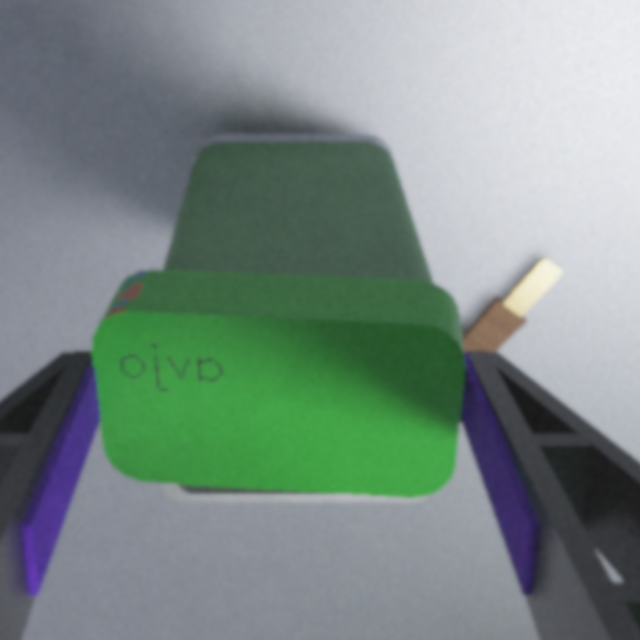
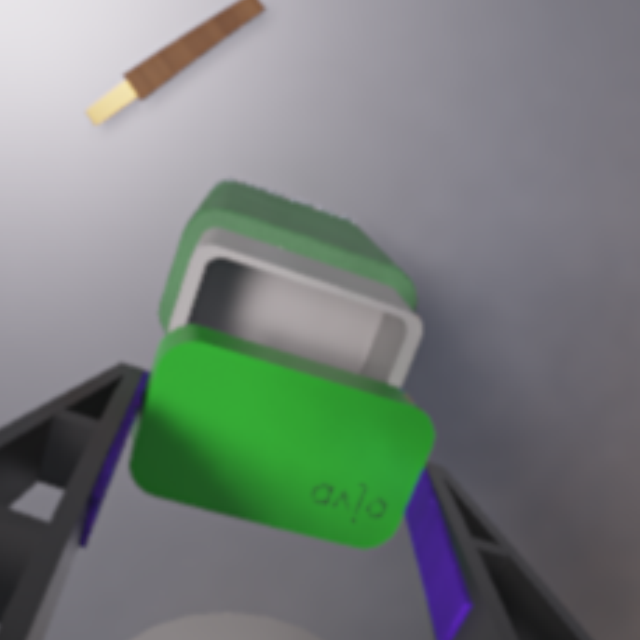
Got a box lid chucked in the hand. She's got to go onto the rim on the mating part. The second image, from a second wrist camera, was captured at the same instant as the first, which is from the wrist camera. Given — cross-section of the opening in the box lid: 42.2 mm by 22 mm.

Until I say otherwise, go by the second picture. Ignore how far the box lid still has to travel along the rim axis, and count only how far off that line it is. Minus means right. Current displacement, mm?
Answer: 5.0 mm

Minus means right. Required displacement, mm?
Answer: -5.0 mm

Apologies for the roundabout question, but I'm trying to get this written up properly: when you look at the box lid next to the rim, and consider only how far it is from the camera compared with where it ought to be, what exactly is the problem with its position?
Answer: It's too far from the camera

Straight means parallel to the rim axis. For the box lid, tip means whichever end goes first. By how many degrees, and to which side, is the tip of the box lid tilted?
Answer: 6.3° to the left
